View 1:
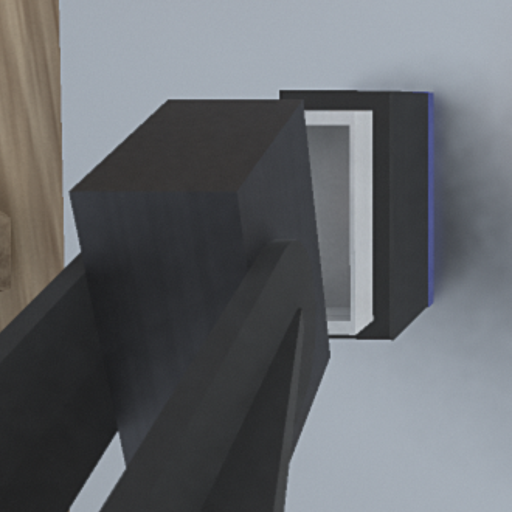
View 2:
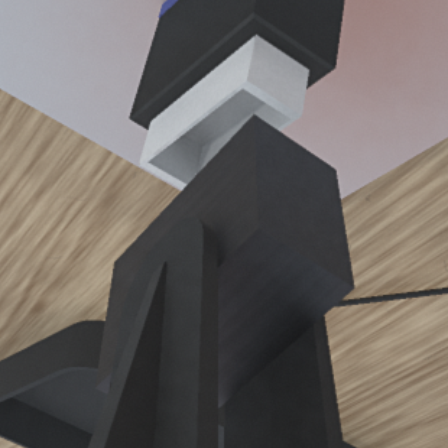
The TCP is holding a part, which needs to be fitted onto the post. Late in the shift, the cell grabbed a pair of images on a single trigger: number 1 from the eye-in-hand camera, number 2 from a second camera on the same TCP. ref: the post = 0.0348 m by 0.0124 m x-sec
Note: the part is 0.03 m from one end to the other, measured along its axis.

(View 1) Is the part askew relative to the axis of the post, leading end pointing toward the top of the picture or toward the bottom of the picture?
Up
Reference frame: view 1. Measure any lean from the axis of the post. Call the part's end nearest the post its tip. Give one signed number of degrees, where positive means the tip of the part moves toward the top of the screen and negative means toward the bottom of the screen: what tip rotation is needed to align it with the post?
-19
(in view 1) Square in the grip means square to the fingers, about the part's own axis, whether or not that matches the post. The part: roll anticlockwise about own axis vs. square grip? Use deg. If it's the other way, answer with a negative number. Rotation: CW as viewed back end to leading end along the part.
0
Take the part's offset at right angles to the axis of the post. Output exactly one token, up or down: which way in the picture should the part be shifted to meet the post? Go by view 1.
down
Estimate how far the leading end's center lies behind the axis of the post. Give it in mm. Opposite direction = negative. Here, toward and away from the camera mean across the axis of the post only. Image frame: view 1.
4
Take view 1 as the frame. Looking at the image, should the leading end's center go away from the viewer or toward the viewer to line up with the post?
Toward
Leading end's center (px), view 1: (254,233)
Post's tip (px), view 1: (315,223)
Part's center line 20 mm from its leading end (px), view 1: (209,305)
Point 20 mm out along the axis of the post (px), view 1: (271,239)
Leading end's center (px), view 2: (221,216)
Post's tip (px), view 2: (216,141)
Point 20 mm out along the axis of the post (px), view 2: (196,230)
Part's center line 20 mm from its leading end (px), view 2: (220,293)
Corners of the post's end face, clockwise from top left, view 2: (138,164), (246,80), (301,115), (190,193)
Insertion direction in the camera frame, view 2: [0.15, -0.77, 0.62]
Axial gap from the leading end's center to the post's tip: 14 mm
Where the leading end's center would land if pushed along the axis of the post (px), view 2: (234,153)
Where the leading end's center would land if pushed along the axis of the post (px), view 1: (287,222)
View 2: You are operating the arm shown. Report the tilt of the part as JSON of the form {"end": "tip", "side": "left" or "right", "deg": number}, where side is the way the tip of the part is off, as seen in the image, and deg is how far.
{"end": "tip", "side": "left", "deg": 7}
